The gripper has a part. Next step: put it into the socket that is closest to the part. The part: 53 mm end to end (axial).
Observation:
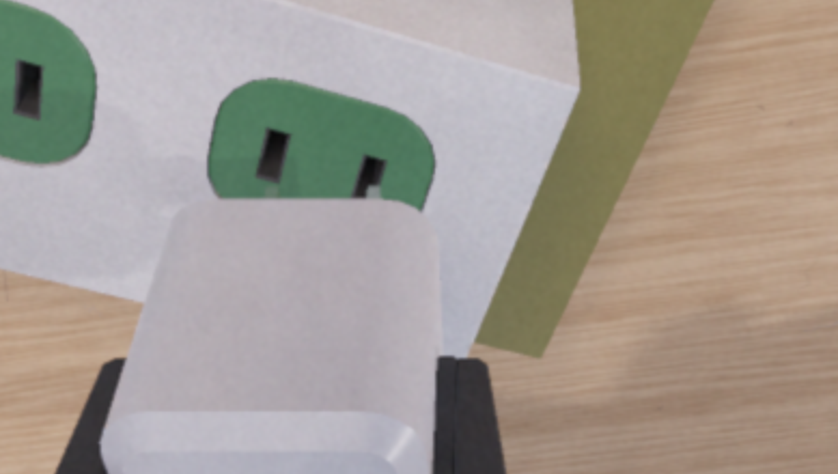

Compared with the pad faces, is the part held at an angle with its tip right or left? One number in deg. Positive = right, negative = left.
0
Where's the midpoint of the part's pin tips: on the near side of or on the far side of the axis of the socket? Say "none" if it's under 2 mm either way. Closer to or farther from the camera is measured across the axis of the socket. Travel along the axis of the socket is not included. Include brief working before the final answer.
Tip at x=326, y=205, socket at x=321, y=169
Gap along the axis ≈ 7.4 mm
Pushed straight in, it lands at x=331, y=171
Its miss has a component of 0.5 px to the far side
Scale that way ≈ 6.35 px/mm
Offset = 0.5 / 6.35 = 0.1 mm
So: none
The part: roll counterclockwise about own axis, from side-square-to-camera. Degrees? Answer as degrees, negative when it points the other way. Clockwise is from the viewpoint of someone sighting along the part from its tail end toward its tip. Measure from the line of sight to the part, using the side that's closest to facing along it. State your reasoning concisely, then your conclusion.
Across its tip, its midline runs from x=270, y=205 to x=382, y=205
Square to the camera, that would run from x=270, y=194 to x=381, y=215
So it's rolled about 13° counterclockwise
So: 13
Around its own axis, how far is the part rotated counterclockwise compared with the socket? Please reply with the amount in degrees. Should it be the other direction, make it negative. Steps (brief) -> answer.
Across its tip, its midline runs from x=270, y=205 to x=382, y=205
Matched to the socket, that would run from x=270, y=190 to x=380, y=219
So it's rolled about 18° counterclockwise
So: 18
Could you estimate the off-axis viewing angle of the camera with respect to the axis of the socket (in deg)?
35
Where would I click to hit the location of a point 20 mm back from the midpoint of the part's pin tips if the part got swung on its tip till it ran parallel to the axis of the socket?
x=309, y=307
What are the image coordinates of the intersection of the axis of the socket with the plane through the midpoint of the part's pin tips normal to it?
x=315, y=202
